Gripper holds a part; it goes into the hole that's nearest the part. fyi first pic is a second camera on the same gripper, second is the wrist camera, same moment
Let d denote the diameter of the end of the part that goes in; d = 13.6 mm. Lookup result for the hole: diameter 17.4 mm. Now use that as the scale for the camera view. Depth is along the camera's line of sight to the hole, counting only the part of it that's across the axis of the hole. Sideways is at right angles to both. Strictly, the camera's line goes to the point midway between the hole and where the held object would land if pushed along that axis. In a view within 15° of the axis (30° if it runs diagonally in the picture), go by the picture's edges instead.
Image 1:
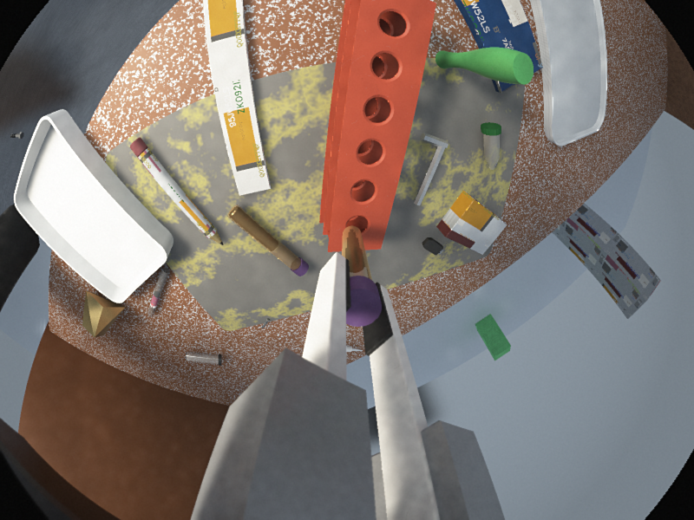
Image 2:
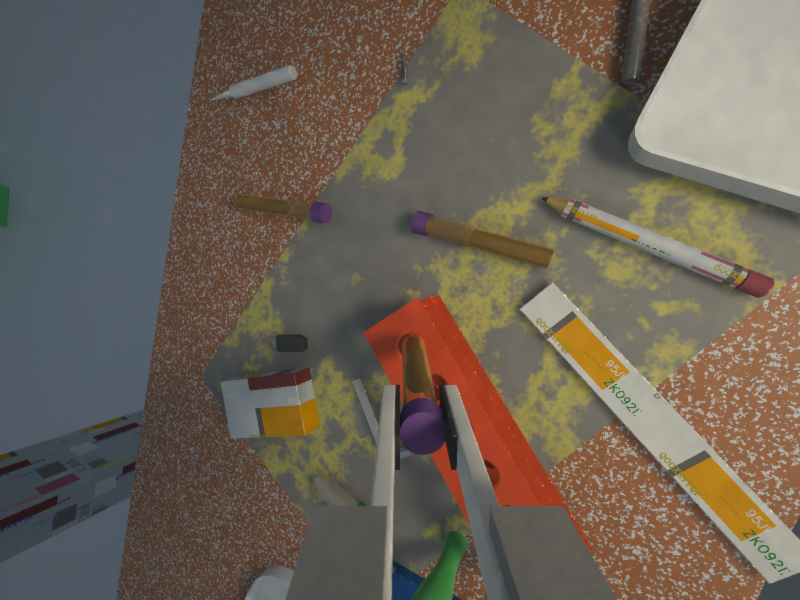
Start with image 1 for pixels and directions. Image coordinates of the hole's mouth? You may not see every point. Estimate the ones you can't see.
x=357, y=226
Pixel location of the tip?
x=351, y=234
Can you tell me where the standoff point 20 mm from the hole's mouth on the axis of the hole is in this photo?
x=365, y=241
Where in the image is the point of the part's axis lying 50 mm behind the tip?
x=354, y=260
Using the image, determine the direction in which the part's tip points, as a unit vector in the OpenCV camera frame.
[-0.01, -0.37, 0.93]
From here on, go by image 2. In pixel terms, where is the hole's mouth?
x=410, y=347
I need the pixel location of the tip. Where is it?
x=413, y=344
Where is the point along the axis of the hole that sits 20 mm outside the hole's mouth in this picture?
x=397, y=353
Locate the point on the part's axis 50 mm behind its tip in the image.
x=417, y=378
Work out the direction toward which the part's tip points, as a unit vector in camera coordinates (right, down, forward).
[0.00, -0.20, 0.98]
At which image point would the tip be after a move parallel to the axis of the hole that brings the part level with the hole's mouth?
x=419, y=341
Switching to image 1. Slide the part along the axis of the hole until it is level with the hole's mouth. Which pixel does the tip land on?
x=348, y=226
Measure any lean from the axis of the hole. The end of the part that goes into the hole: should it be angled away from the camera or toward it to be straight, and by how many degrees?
Toward the camera, 24.6°
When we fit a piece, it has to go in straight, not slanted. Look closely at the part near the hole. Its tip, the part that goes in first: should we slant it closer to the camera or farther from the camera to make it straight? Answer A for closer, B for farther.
A
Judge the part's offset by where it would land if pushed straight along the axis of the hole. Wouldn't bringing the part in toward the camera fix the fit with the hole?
No
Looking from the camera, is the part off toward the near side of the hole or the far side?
Near side
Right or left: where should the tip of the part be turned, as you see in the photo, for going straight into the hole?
left
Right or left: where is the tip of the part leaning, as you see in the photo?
right
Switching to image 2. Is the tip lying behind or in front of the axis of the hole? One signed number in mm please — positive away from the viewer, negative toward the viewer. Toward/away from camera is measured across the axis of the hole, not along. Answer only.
-7.6
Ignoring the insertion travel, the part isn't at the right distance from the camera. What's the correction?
Move it farther from the camera.
